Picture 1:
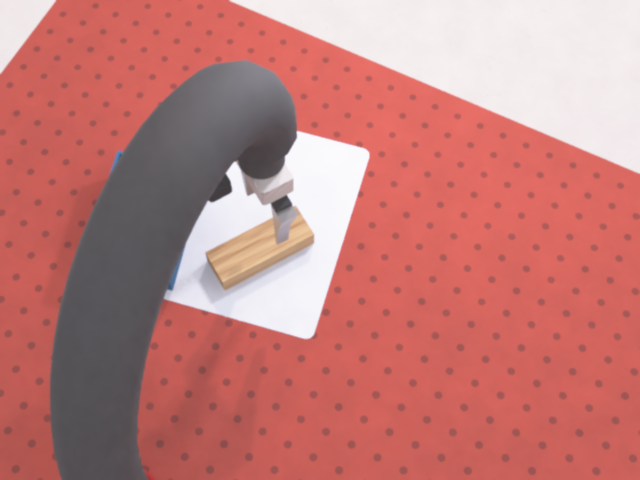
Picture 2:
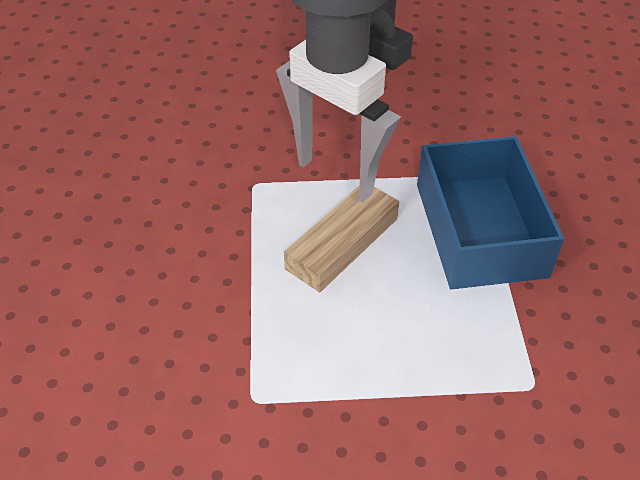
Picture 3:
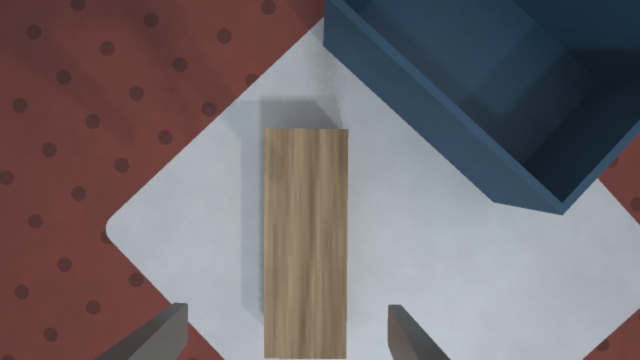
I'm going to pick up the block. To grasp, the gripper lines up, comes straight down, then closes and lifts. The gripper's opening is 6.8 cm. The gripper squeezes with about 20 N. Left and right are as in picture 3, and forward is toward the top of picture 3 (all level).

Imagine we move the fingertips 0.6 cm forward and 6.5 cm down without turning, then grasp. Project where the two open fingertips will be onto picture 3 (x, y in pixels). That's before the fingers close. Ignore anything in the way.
(236, 254) and (363, 256)

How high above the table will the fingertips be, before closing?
3.2 cm

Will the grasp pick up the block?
No.
